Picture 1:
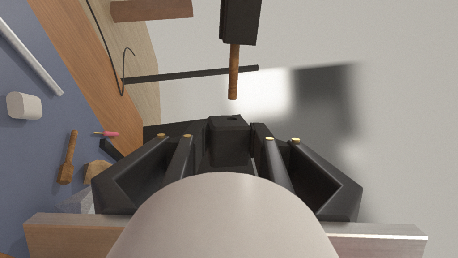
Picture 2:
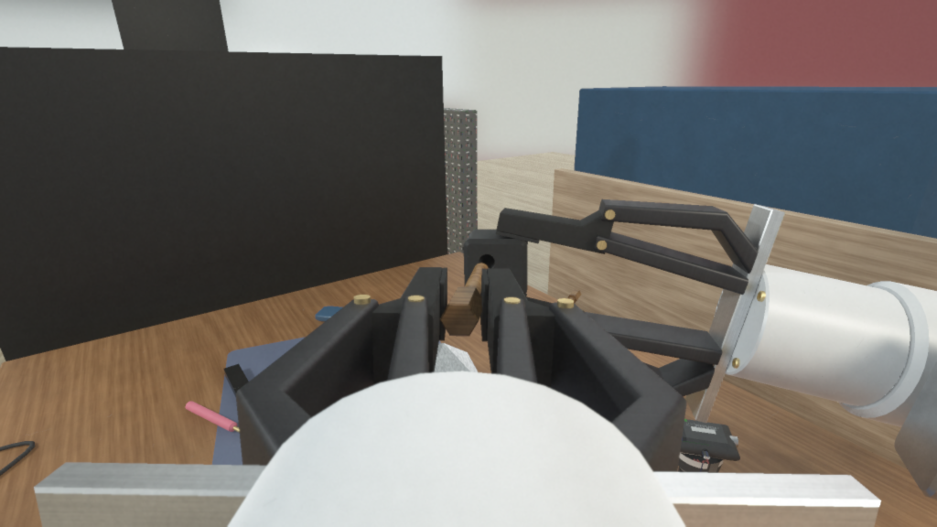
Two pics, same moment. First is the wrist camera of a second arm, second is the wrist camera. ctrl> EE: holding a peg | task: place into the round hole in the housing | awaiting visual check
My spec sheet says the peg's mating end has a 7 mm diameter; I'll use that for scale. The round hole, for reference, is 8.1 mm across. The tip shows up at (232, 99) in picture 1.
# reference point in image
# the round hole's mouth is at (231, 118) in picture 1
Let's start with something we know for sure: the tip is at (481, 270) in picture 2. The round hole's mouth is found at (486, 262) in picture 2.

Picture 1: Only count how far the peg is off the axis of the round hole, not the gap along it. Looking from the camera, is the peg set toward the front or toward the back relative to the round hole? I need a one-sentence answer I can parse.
It is set toward the back.
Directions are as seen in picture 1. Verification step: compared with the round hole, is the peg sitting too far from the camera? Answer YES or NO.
YES
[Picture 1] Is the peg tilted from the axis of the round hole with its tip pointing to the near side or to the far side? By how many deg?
1° to the near side
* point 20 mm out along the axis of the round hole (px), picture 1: (233, 93)
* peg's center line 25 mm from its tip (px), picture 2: (474, 284)
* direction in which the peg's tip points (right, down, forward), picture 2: [0.14, -0.24, 0.96]
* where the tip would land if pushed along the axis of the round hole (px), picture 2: (484, 262)
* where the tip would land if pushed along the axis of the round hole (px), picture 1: (231, 118)
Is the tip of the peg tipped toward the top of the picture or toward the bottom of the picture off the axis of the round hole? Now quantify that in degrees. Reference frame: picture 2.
0°
